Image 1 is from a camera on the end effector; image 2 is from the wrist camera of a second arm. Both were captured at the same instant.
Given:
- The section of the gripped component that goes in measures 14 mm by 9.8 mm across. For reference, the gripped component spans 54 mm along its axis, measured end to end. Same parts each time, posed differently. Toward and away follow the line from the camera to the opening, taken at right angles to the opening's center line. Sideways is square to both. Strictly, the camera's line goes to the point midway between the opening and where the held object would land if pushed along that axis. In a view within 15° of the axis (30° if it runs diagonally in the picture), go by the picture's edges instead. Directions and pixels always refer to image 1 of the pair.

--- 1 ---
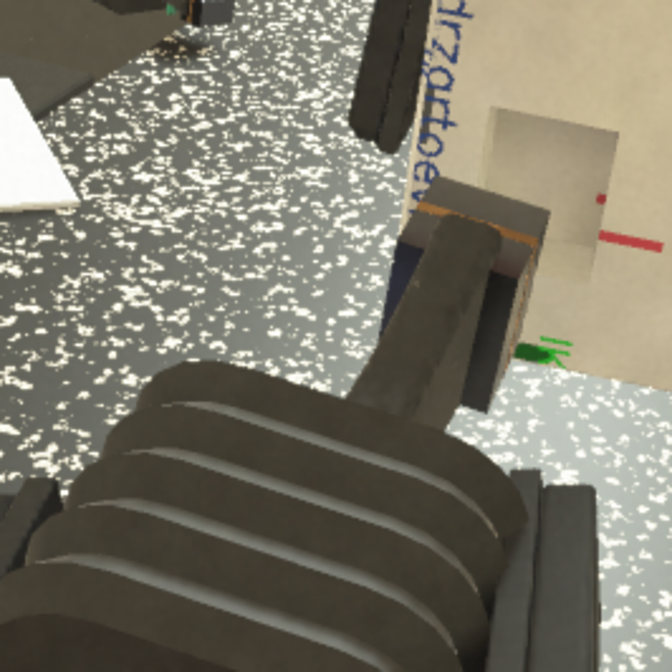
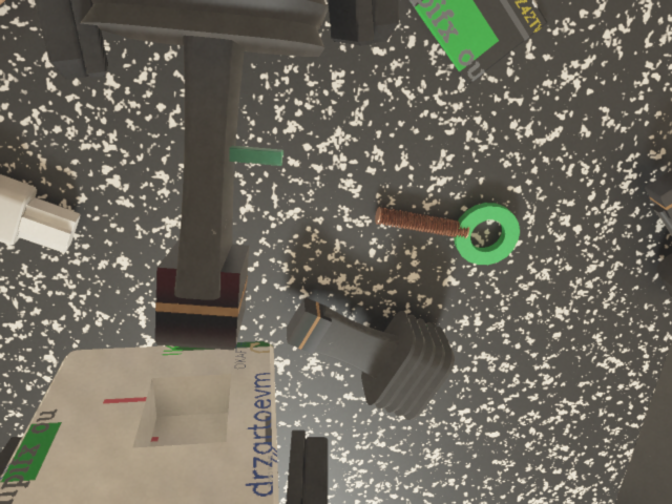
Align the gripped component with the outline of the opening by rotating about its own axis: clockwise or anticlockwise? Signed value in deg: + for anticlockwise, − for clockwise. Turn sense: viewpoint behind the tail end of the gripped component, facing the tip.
3

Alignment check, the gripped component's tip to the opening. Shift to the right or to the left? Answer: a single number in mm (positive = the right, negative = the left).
3.2

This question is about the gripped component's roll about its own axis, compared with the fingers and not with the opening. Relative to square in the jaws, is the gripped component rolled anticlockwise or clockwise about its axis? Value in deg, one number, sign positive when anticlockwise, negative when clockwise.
-14

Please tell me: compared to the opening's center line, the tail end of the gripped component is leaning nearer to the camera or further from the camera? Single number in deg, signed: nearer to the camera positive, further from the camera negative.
-8
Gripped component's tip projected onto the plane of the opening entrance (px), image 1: x=505, y=189

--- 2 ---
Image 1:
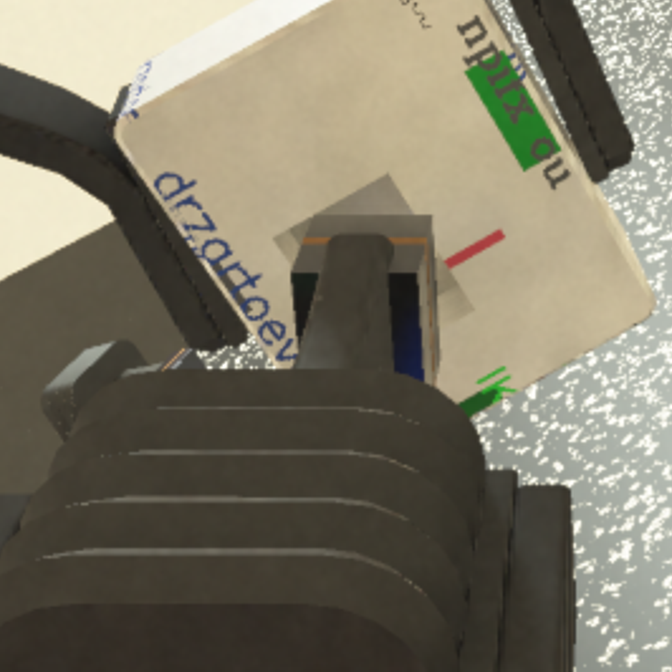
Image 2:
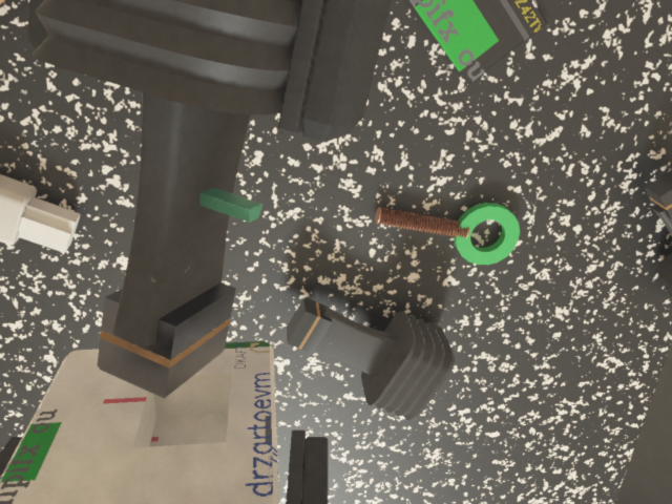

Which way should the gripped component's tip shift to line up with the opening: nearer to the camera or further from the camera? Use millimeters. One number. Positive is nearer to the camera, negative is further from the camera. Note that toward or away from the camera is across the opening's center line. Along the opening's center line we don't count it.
-3.5

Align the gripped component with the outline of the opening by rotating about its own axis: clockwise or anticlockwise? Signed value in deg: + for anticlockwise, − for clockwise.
27

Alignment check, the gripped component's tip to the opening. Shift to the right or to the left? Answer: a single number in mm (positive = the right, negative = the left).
-0.3

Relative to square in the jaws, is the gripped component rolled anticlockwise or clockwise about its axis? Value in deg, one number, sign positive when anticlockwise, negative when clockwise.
-1

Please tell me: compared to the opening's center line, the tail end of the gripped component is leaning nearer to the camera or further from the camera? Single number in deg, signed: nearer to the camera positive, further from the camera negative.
-6
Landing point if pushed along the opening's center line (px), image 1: x=376, y=239

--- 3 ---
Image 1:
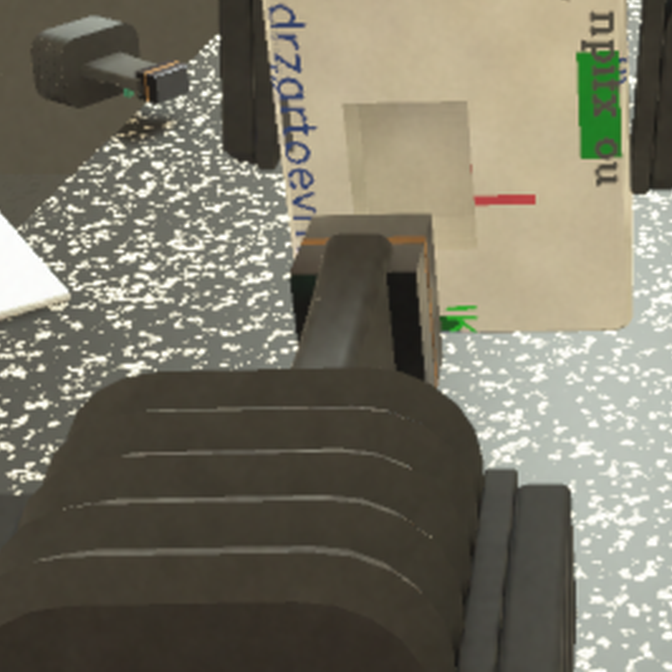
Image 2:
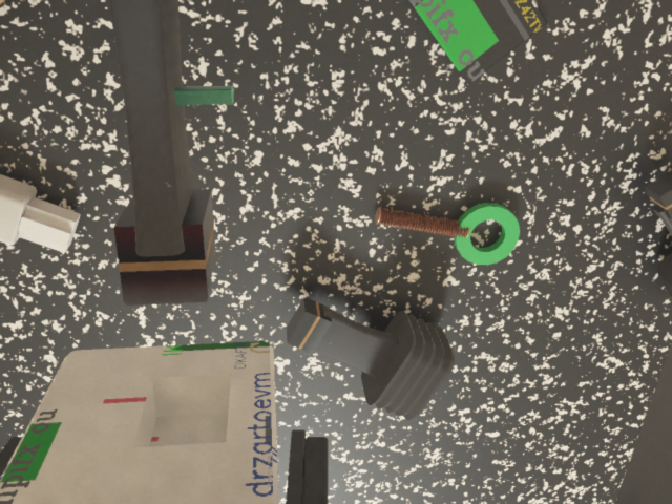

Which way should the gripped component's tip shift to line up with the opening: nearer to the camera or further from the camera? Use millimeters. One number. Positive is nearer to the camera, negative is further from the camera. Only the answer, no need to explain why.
0.0

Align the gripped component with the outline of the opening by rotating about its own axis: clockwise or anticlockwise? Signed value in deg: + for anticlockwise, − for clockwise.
0

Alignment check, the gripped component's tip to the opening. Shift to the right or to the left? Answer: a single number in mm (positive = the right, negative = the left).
0.0

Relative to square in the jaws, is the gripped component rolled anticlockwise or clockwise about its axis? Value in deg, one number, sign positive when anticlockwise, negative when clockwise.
0

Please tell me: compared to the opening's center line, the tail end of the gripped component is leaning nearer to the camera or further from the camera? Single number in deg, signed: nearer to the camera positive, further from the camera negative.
0
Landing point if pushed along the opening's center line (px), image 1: x=411, y=177

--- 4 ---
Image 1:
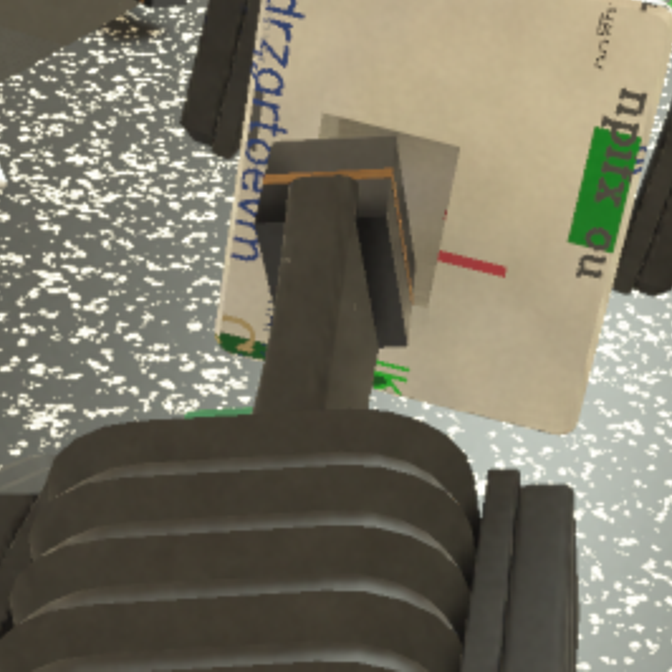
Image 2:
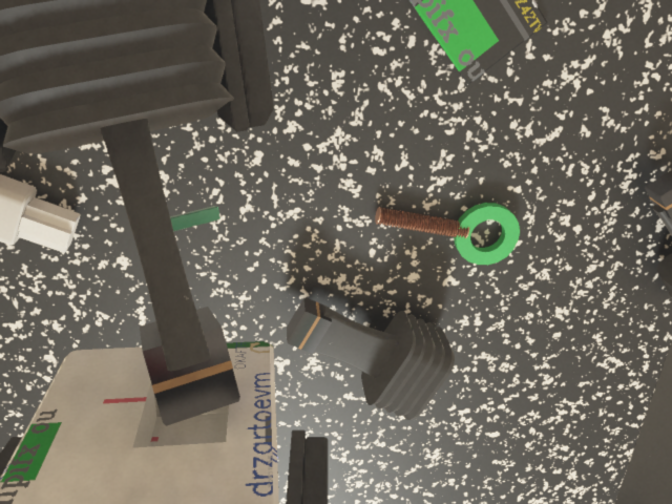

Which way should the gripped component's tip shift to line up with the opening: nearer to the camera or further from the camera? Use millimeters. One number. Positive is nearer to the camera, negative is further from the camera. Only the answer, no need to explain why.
-1.7

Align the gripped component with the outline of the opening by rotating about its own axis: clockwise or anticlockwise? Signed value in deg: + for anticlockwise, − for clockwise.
-14

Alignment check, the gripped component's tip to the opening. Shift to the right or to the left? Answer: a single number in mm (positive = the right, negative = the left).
2.6

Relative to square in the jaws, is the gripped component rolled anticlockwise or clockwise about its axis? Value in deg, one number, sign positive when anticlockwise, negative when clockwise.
0

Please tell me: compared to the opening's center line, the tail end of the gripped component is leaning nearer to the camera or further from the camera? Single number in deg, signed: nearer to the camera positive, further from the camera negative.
-9
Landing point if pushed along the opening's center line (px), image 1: x=357, y=182

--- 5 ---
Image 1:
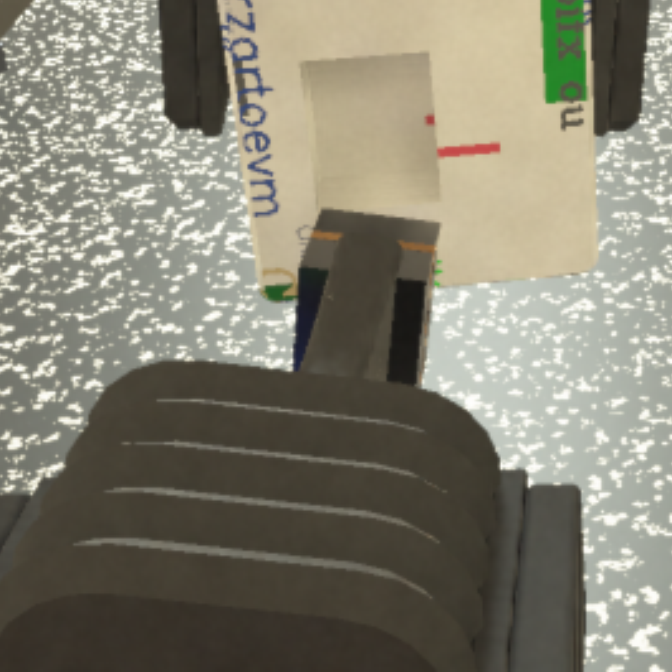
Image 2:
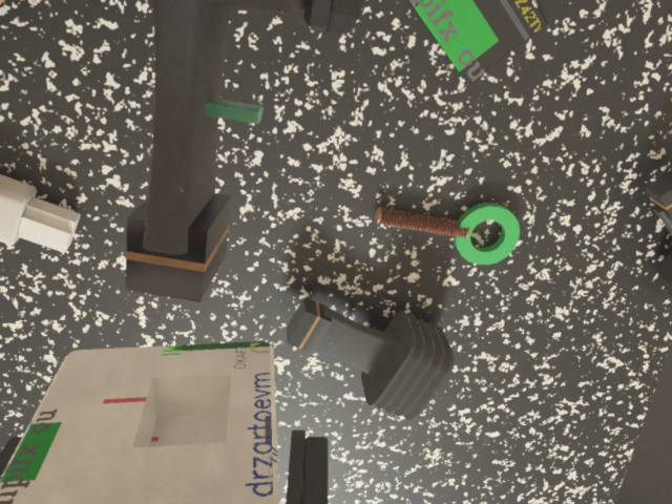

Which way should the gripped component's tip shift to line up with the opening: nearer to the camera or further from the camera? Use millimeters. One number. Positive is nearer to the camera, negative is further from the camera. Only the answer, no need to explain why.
4.9

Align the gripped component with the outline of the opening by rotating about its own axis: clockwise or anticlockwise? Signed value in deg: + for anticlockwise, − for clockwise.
9

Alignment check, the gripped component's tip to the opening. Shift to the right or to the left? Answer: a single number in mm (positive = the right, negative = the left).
-0.6

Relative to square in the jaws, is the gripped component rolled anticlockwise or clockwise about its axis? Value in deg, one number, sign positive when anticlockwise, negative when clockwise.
-9

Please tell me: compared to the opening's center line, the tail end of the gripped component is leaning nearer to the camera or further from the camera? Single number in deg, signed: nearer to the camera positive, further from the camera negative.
1
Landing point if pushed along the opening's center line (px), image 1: x=377, y=180

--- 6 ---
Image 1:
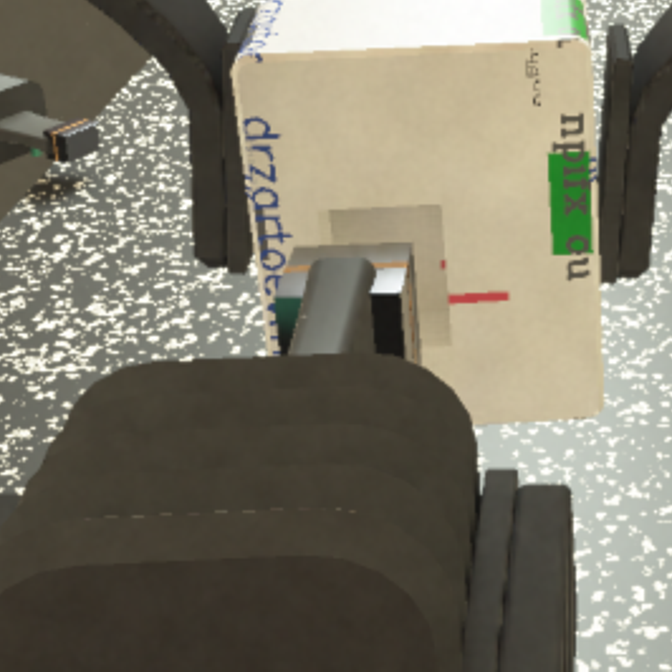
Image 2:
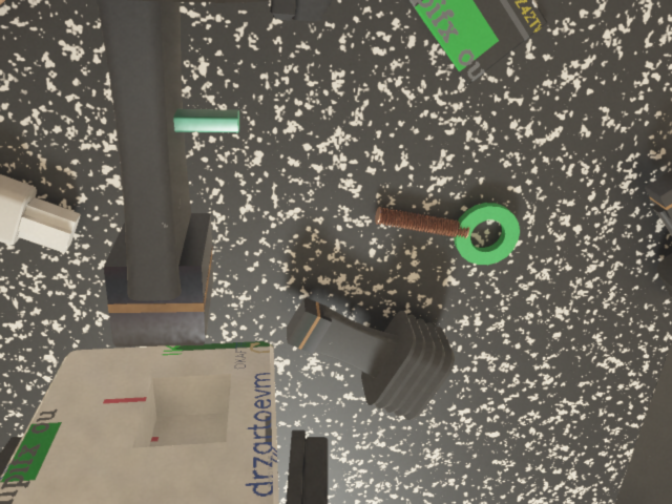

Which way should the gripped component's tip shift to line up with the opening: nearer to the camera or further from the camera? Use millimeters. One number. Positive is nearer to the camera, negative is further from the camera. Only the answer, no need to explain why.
-7.0

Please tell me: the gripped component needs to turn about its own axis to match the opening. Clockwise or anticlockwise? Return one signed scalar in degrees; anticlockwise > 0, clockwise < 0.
0

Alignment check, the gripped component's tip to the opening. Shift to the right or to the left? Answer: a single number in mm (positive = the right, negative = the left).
1.7

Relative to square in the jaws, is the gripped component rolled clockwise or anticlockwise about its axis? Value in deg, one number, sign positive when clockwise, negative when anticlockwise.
0

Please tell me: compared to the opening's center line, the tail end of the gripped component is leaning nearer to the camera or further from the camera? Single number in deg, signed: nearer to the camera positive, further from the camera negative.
4
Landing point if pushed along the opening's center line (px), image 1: x=378, y=214
